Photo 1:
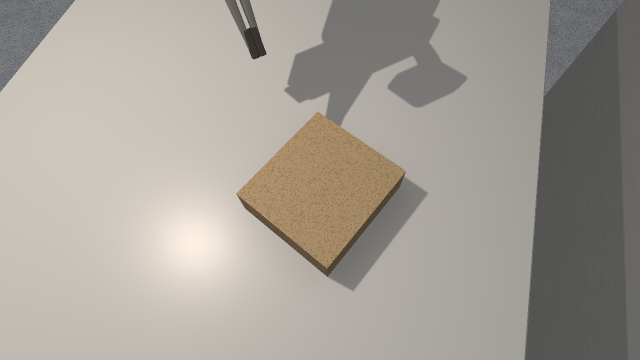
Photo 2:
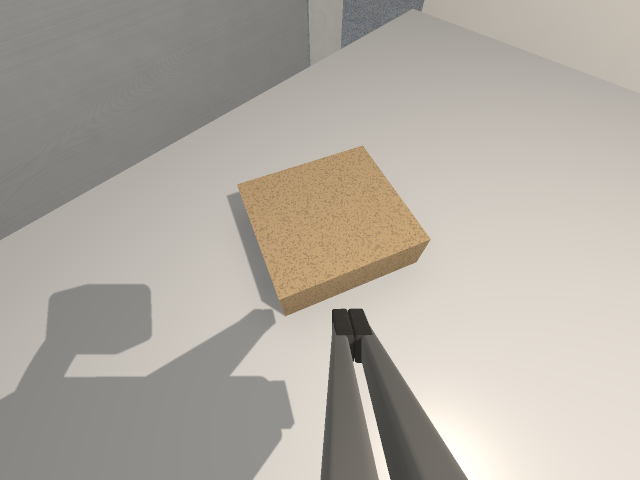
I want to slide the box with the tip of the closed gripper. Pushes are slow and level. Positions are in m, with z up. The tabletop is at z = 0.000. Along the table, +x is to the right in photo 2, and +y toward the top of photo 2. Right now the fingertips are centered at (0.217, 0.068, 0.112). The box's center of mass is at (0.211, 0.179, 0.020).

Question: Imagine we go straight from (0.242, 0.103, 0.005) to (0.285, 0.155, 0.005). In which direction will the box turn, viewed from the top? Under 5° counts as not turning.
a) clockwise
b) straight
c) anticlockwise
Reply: c
